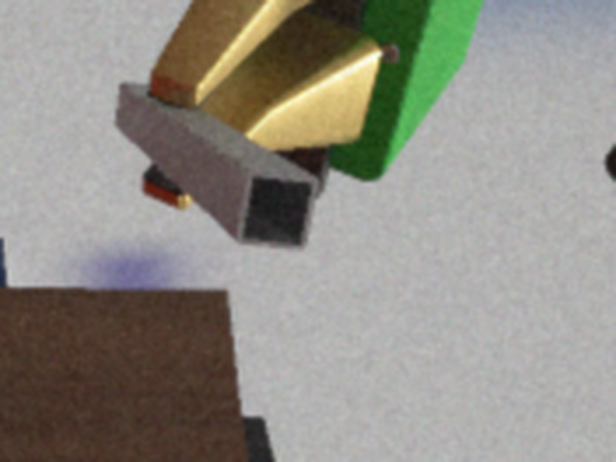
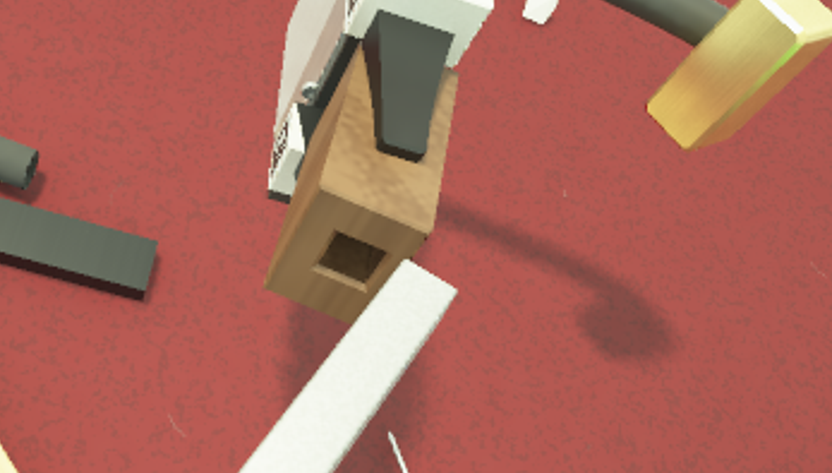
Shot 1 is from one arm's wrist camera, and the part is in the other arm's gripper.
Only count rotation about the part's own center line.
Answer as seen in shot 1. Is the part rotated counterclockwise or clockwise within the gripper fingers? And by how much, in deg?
10.9° clockwise

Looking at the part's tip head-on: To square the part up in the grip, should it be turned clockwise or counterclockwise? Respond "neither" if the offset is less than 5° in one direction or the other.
counterclockwise
